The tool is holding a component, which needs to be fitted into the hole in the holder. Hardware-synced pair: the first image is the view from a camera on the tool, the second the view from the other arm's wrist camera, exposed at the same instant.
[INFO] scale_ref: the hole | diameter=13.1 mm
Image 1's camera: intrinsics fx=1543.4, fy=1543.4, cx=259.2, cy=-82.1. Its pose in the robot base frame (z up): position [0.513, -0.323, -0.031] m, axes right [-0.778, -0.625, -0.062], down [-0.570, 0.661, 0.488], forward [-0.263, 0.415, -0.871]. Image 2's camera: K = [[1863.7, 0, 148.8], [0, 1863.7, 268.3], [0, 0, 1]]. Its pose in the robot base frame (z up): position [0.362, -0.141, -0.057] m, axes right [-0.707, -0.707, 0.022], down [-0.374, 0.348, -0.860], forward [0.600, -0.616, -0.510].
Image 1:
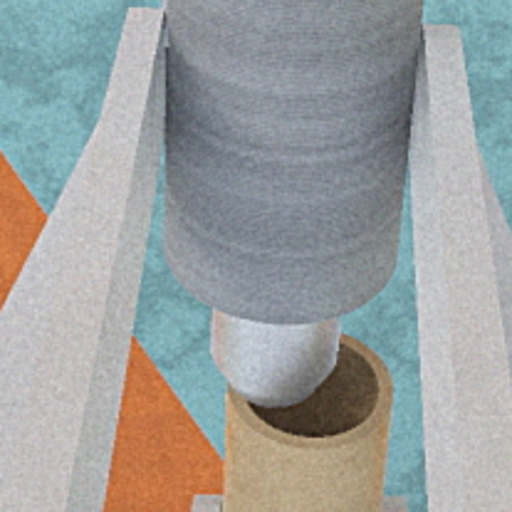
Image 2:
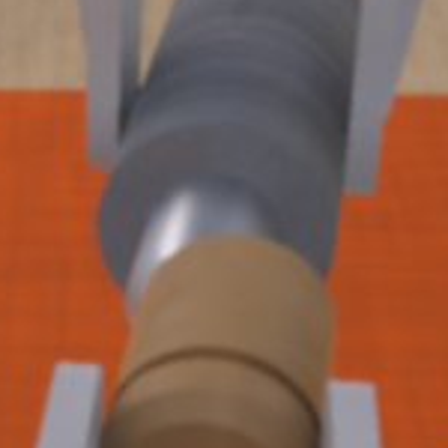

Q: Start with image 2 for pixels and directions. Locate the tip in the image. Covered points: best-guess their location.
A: (192, 327)
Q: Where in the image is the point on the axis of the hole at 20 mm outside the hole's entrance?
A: (260, 207)
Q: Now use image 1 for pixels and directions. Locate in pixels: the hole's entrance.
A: (310, 384)
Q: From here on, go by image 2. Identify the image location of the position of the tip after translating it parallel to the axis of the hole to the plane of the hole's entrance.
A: (192, 328)
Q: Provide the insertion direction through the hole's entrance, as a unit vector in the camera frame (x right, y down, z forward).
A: [-0.14, 0.48, -0.86]
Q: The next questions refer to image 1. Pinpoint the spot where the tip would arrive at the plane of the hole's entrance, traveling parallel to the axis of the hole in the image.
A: (273, 374)
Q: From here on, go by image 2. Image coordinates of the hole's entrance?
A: (237, 321)
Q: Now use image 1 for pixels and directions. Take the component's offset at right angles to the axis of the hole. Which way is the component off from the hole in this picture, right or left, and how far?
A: Left, 3.6 mm
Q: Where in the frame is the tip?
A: (273, 373)
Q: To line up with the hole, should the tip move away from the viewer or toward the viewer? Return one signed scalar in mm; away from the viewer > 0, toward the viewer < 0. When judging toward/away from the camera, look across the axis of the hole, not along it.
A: -1.0
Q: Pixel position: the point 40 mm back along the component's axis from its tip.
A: (293, 16)
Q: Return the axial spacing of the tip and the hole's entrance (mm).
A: 0.2 mm
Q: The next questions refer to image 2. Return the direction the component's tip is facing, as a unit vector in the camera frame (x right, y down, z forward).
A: [-0.15, 0.48, -0.86]
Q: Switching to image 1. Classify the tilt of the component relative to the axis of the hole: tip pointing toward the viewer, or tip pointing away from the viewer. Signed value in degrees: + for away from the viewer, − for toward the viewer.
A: 0
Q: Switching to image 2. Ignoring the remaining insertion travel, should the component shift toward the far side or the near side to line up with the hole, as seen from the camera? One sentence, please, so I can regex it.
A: It should shift toward the near side.
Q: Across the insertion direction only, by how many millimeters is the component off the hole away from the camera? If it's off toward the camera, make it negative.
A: +1.5 mm
